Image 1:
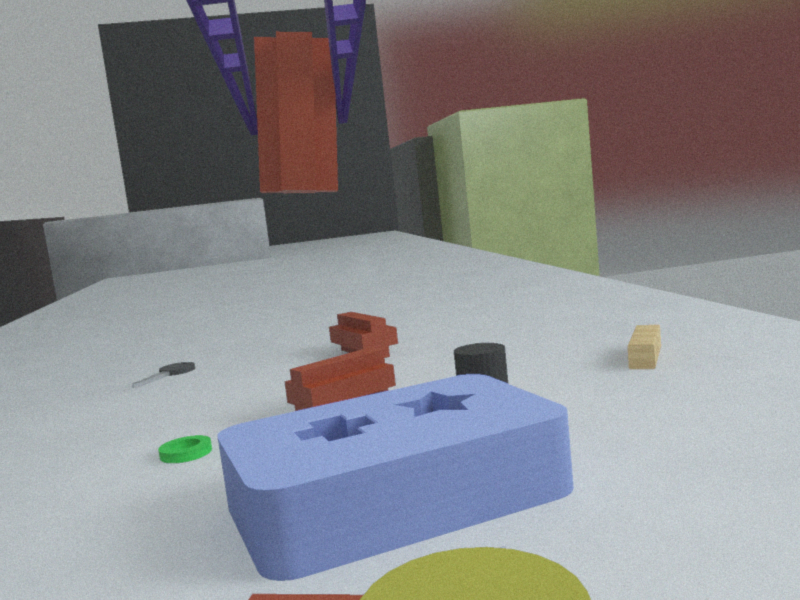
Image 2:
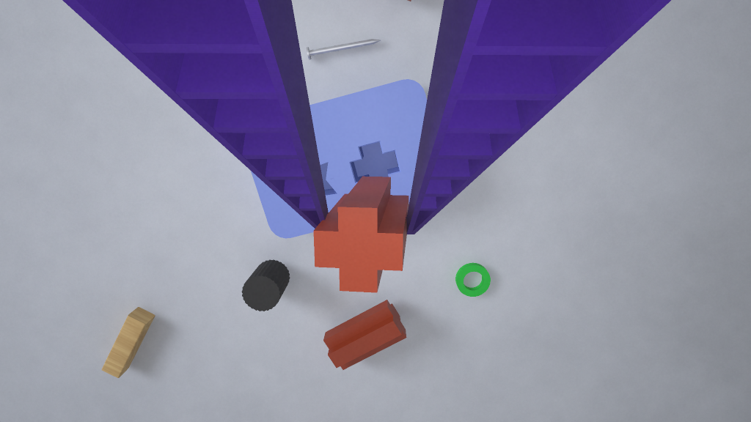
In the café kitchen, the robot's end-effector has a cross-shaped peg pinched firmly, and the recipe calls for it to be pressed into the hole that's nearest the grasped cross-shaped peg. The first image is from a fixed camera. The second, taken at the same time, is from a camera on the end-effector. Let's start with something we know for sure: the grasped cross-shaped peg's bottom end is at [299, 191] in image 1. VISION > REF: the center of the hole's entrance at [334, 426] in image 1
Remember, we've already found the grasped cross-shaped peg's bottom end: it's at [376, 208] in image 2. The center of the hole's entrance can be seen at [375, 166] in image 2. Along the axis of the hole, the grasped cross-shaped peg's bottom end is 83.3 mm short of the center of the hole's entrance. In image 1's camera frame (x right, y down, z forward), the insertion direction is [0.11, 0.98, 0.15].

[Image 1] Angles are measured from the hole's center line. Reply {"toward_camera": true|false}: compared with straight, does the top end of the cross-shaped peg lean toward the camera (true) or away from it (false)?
{"toward_camera": false}
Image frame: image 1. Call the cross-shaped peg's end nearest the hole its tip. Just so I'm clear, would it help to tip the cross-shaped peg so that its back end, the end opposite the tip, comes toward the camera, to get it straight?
Yes
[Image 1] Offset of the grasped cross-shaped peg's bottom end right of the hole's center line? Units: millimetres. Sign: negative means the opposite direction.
-1.6
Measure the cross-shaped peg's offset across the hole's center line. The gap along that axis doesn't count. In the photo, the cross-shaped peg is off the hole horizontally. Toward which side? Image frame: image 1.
The left side
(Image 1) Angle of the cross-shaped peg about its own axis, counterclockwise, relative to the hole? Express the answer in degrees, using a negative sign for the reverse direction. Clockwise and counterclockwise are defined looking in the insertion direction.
-15
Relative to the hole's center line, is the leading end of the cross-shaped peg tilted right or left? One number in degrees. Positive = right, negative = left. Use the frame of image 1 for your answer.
-6
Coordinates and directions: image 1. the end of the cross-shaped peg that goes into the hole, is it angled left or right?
left
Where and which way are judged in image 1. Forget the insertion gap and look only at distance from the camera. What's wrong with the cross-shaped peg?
Too far from the camera.
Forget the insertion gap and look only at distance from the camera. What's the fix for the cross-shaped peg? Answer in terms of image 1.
Move it toward the camera.
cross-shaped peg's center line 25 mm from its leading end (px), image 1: [296, 118]
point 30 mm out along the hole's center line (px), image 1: [324, 344]
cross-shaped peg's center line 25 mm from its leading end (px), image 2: [368, 225]
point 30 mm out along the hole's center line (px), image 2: [374, 173]
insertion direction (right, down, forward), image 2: [0.01, -0.23, 0.97]
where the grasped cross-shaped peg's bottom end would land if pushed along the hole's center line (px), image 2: [377, 177]
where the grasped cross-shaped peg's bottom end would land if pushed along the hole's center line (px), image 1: [329, 421]
